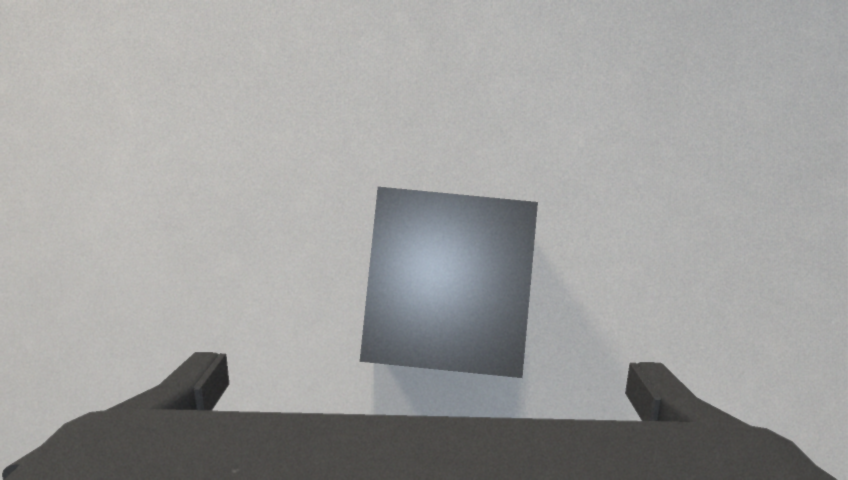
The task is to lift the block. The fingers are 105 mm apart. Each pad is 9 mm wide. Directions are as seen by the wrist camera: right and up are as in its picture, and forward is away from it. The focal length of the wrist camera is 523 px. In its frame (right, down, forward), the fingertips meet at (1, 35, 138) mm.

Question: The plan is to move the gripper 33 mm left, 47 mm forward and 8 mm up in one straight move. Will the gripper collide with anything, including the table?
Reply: Yes.

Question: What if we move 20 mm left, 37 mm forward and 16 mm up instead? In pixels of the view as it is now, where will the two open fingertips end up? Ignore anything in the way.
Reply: (210, 294) and (524, 301)

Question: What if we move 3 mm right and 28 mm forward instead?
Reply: (270, 346) and (601, 354)

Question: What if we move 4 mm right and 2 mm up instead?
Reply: (245, 360) and (643, 369)
